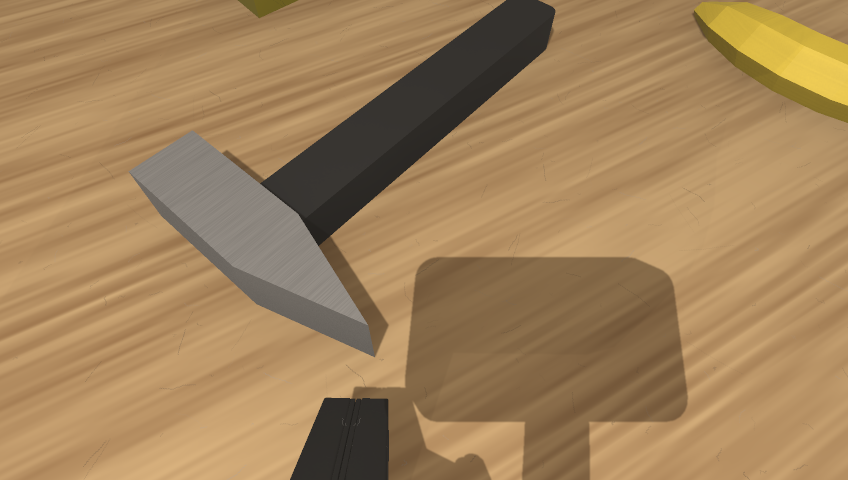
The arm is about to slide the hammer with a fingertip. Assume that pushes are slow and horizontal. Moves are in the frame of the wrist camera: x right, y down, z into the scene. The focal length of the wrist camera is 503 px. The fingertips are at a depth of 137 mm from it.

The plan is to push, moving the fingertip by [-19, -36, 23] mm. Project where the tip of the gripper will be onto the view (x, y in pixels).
[308, 284]

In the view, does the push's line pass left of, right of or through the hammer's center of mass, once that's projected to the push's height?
Right of it

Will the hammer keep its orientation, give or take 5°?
No

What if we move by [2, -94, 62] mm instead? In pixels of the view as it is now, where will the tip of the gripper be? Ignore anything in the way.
[382, 128]

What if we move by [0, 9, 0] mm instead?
[356, 457]

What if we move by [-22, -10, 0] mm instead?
[274, 389]

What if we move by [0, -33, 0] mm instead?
[356, 301]
